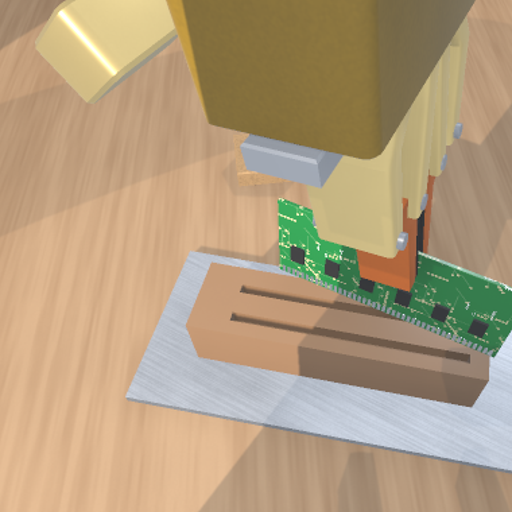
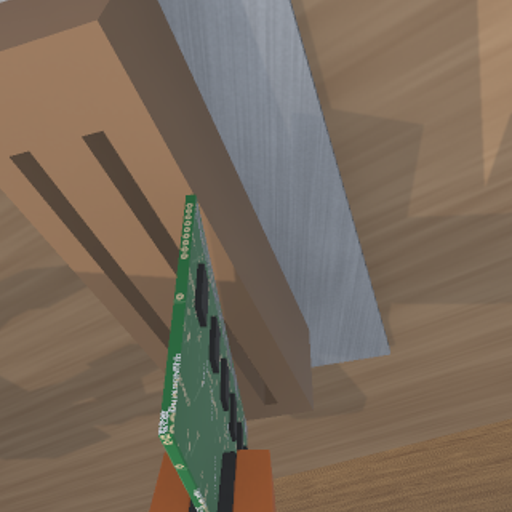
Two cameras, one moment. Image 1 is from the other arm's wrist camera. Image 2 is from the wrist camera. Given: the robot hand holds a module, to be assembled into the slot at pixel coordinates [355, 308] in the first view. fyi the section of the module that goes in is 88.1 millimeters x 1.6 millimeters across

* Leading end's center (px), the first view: [383, 310]
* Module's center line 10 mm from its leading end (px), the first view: [387, 295]
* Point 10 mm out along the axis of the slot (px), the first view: [356, 294]
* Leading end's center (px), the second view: [225, 342]
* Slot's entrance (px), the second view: [206, 306]
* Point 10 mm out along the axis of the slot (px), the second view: [201, 348]
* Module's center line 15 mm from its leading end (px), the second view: [223, 409]
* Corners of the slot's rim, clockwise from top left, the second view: [82, 137], [103, 131], [277, 402], [264, 404]
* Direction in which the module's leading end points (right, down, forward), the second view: [-0.05, -0.69, 0.72]
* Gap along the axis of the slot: 2.0 mm
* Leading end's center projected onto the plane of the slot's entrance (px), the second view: [225, 334]
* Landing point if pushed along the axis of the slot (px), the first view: [383, 313]

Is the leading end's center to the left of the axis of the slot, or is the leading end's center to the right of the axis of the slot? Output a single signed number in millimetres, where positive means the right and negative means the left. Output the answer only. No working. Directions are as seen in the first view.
10.9

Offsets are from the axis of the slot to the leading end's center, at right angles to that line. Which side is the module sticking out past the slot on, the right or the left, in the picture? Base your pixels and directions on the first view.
right

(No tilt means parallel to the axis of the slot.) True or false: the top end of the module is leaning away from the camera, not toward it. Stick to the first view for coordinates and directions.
True

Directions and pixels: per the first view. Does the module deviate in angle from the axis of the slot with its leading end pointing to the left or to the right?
Left

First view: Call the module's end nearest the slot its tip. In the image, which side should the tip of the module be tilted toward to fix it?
Right

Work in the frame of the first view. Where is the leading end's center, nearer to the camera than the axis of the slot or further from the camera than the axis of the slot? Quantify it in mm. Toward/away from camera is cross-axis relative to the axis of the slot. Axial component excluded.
0.2 mm nearer

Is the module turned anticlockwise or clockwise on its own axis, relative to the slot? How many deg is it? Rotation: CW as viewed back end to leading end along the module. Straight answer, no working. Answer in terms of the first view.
14° clockwise
